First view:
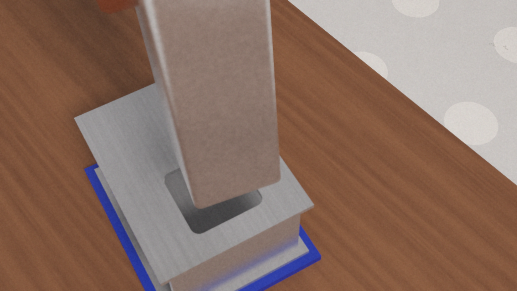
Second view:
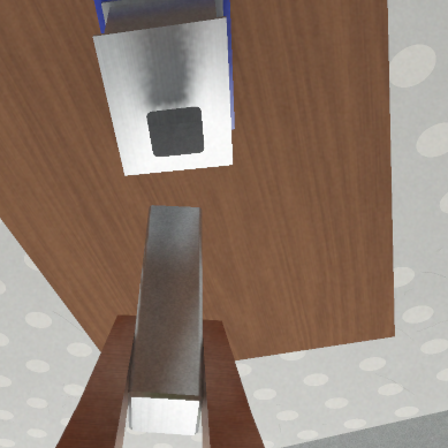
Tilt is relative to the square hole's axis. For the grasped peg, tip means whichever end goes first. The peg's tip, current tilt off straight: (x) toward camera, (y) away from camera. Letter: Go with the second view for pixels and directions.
y
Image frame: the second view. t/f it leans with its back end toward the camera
true
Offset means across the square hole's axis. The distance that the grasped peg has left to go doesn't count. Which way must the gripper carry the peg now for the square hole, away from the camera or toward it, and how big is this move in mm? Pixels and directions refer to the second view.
Toward the camera, 18.5 mm.
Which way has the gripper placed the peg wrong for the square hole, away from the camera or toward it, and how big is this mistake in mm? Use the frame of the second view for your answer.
Away from the camera, 18.5 mm.
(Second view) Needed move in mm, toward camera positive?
18.5 mm
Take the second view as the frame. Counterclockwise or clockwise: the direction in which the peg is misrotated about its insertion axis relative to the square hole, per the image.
clockwise
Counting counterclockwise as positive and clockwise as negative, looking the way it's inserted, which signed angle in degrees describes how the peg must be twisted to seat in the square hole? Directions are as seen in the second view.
9°
